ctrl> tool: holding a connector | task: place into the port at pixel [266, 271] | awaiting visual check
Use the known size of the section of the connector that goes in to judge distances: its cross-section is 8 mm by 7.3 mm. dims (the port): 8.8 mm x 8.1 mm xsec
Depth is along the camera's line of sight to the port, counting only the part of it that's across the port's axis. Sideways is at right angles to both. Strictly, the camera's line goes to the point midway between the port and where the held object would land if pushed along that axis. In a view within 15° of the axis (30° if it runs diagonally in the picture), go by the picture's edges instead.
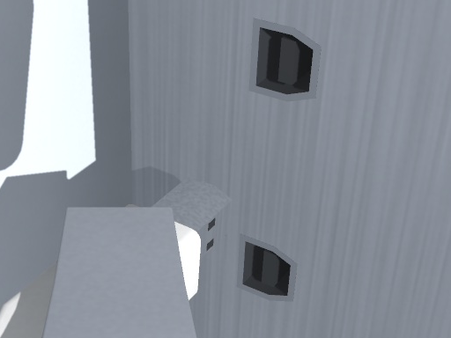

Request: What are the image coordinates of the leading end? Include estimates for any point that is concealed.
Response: [209, 206]

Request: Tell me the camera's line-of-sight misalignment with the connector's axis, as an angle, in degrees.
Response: 44°

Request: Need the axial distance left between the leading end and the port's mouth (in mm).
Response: 10 mm

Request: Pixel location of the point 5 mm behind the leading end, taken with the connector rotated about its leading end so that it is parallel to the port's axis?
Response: [191, 223]

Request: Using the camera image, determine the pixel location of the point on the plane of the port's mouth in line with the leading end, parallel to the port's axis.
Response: [243, 176]

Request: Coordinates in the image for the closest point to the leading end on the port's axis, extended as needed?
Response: [235, 304]

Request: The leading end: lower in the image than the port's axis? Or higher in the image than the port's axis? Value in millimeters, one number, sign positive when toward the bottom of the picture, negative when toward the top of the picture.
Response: -13

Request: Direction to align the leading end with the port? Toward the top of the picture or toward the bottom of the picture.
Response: down

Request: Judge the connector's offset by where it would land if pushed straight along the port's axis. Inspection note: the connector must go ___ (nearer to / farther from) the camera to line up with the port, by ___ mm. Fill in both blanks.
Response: Farther from, 11 mm

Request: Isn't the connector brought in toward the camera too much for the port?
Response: Yes
